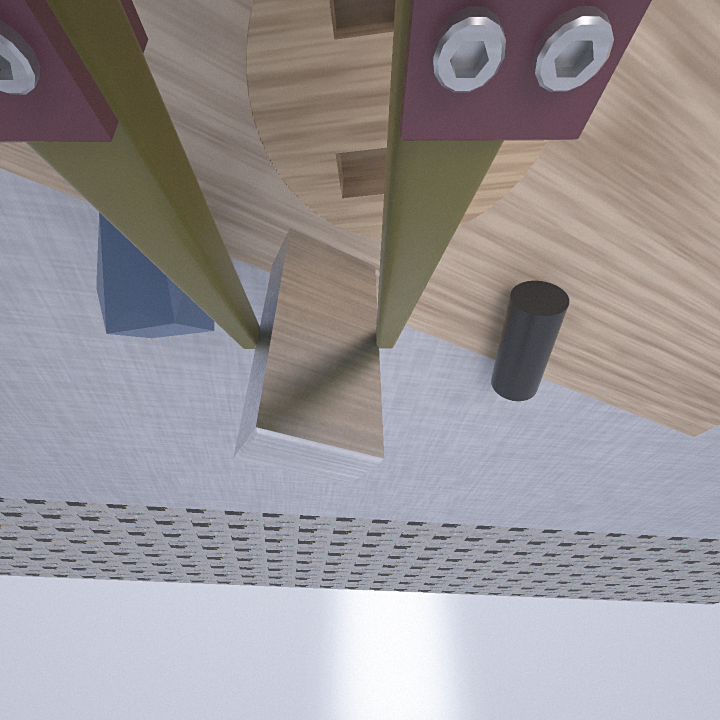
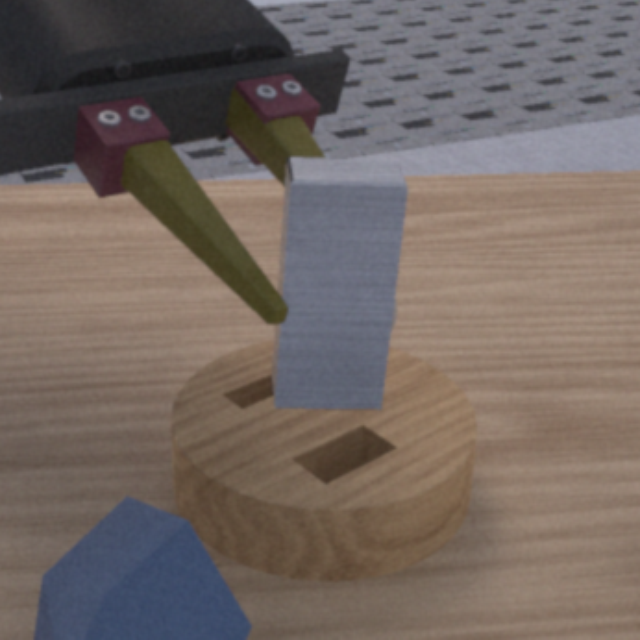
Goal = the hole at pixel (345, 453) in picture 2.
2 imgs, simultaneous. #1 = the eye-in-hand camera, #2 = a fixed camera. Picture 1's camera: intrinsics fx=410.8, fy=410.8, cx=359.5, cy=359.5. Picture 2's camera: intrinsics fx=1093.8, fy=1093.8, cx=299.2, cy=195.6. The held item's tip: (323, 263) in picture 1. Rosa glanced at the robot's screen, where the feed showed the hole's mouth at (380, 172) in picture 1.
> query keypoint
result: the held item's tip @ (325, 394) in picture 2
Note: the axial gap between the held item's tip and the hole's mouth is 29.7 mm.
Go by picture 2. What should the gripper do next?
Tilt the held item's back end 3 deg left and 3 deg away from the camera, pivoting on its tip. Twist it 36 deg counterclockwise, as seen from its back end. Move the held item 5.5 mm right and 19.1 mm away from the camera. Then push it straight in.
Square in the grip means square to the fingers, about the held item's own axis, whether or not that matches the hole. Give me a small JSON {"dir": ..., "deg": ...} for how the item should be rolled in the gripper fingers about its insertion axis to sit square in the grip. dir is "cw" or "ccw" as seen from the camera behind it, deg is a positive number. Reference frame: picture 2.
{"dir": "ccw", "deg": 29}
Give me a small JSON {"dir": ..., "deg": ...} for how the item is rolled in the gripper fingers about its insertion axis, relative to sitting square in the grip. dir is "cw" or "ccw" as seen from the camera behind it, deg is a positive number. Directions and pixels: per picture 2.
{"dir": "cw", "deg": 29}
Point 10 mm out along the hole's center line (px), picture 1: (381, 187)
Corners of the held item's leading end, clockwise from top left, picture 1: (291, 229), (371, 265), (351, 293), (275, 262)
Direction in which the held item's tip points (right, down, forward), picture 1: [-0.01, -0.78, 0.63]
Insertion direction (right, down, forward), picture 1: [0.00, -0.74, 0.68]
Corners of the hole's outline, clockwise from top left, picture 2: (291, 458), (363, 424), (398, 447), (326, 484)
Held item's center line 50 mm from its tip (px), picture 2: (343, 201)
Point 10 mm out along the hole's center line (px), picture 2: (346, 420)
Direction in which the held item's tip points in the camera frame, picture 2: [-0.07, 0.90, 0.42]
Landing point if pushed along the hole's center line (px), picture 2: (321, 498)
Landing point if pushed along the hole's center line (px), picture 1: (329, 210)
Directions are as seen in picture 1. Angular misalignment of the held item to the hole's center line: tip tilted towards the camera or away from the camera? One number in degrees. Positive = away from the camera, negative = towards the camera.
-4
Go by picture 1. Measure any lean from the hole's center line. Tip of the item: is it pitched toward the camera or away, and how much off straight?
Toward, 4°
